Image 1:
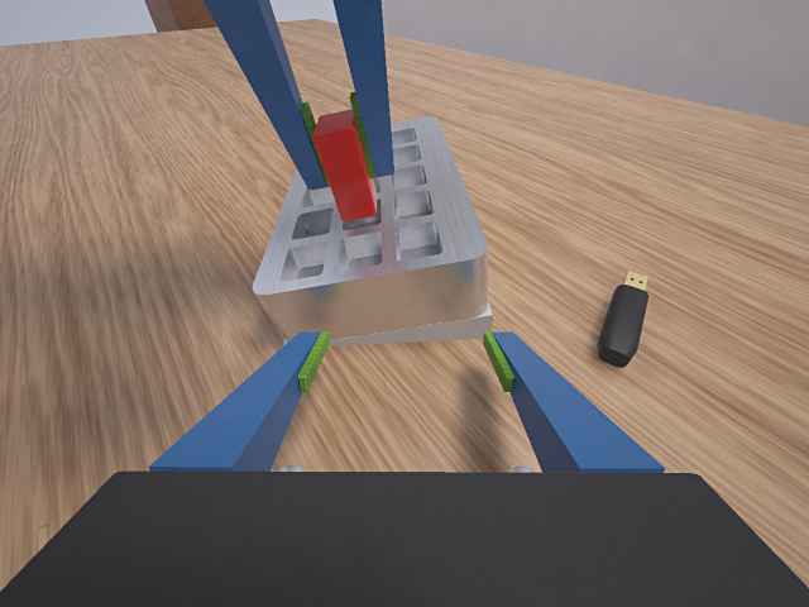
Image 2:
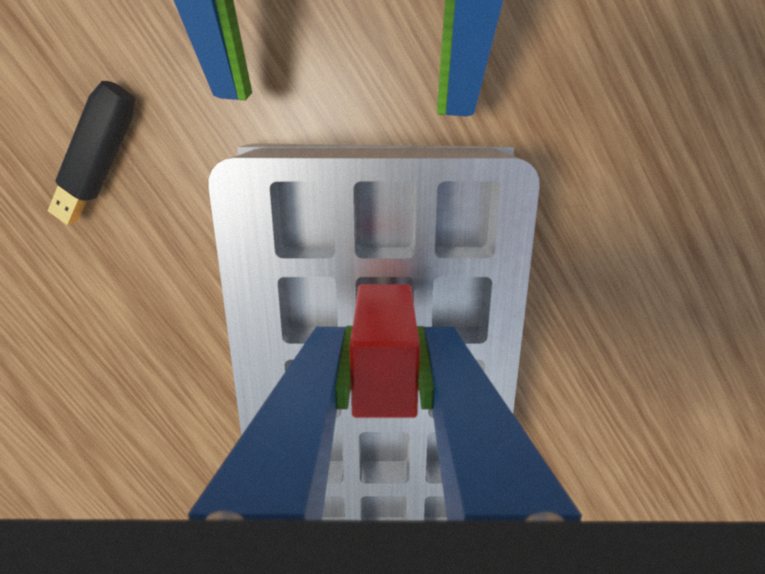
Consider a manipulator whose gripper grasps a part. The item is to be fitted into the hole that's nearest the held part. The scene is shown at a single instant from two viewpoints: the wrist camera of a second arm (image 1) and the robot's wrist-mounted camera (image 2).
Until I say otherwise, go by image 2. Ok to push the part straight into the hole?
Yes. It's lined up and straight, so push it straight in.
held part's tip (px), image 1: (360, 208)
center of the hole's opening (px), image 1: (362, 214)
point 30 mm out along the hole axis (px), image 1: (340, 139)
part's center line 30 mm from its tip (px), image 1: (338, 131)
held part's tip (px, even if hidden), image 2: (384, 315)
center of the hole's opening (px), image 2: (384, 311)
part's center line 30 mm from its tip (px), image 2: (384, 373)
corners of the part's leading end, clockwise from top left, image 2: (361, 286), (408, 286), (407, 342), (362, 342)
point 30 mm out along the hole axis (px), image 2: (385, 367)
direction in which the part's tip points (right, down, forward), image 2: [0.00, -0.36, 0.93]
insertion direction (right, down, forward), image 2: [0.00, -0.36, 0.93]
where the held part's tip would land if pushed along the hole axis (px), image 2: (384, 310)
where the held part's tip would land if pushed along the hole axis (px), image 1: (362, 214)
